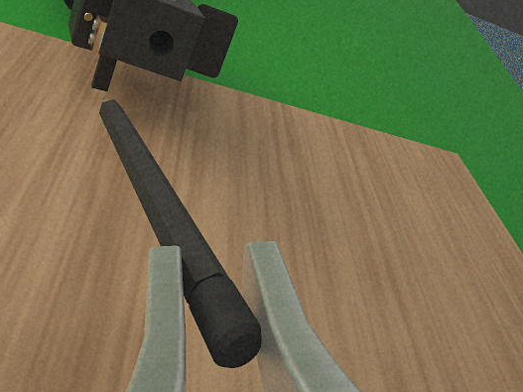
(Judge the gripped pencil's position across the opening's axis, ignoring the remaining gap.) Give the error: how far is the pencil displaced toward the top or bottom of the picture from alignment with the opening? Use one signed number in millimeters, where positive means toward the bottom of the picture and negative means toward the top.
+20 mm
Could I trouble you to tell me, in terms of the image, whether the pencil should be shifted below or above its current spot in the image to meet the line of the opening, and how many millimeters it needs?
Above, 20 mm
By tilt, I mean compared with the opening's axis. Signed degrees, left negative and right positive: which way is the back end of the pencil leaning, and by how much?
+17°
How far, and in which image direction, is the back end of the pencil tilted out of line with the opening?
17° to the right
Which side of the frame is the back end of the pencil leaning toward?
Right
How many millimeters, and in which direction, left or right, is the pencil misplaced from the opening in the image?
22 mm, left
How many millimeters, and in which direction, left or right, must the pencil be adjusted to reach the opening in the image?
22 mm, right
